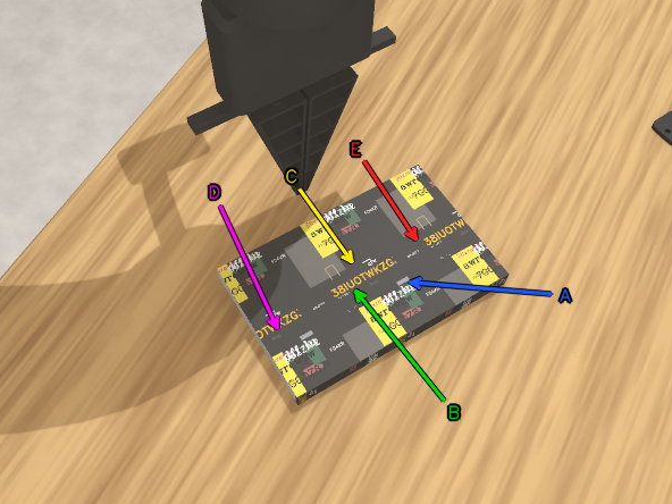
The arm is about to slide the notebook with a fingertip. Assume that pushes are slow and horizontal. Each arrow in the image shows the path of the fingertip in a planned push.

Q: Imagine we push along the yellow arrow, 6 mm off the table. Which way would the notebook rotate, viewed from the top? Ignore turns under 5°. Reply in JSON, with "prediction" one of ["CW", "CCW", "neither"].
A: {"prediction": "neither"}
